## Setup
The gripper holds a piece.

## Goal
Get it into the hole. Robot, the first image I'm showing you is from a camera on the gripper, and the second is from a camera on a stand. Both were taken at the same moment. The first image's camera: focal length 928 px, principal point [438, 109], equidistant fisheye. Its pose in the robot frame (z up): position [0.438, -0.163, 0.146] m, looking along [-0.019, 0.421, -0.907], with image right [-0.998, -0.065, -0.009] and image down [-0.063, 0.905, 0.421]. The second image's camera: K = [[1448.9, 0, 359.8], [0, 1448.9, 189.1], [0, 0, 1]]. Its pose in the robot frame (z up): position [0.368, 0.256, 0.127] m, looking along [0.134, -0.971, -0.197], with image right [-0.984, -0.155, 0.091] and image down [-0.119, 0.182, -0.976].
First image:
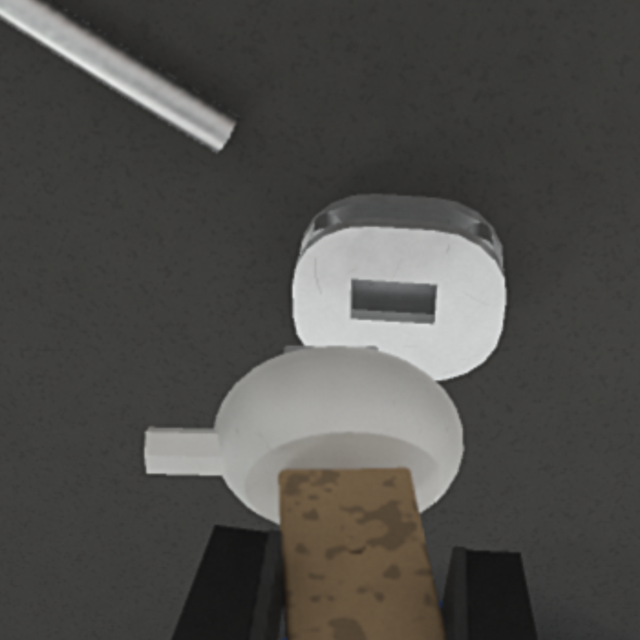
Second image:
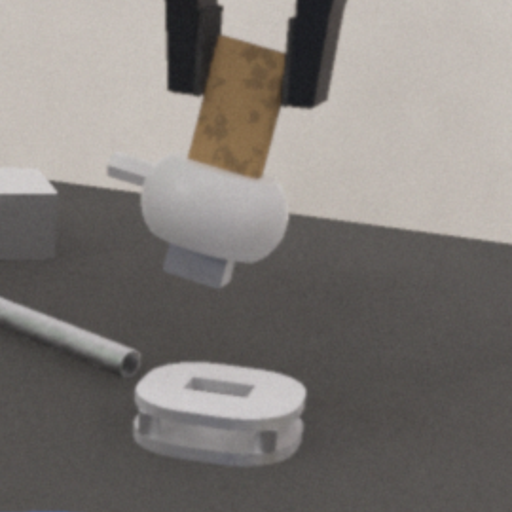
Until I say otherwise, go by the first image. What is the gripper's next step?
Tilt the piece's rear end 9° left and 5° away from the camera, pivoting on its leading end. Twist it 2° counterclockwise, as seen from its rear end. Shift the piece 9.2 mm right and 4.2 mm away from the camera. Then guide it straight in.

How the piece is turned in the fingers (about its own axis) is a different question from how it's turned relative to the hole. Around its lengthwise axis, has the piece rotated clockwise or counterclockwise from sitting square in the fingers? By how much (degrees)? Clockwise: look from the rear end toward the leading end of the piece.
0°

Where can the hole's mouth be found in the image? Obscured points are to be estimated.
[393, 302]

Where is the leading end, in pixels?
[330, 365]

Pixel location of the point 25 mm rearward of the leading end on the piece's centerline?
[343, 475]

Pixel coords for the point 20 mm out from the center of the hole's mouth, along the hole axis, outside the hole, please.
[387, 374]

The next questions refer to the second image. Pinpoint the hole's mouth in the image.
[219, 387]

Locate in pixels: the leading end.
[195, 277]

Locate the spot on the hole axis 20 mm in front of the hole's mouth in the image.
[225, 305]

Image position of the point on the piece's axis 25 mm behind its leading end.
[222, 176]

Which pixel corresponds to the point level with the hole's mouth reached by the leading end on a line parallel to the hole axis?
[188, 375]

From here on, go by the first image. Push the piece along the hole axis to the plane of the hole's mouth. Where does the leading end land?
[344, 276]

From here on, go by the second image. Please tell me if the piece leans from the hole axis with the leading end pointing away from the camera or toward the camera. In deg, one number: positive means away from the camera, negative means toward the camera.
-2

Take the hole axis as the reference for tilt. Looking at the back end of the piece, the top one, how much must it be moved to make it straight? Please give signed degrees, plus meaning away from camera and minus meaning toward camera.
-2°

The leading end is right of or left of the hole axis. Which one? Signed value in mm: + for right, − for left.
-7.4

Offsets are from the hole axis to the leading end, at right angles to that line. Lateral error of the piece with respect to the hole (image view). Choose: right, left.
Left
